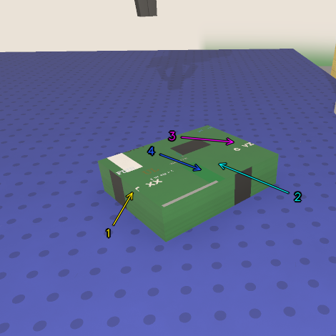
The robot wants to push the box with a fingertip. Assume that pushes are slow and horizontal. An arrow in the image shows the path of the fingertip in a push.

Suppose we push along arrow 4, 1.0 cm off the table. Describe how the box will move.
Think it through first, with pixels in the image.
The push goes from (160, 154) to (200, 169).
In the image, it goes mostly right.
The center of mass is at (190, 172). Projected to the push's height, it's at (191, 179).
The push's line passes above the center of mass.
Pushing right, above the center of mass, turns it clockwise.
Answer: It slides, and turns clockwise by about 20° (seen from above).
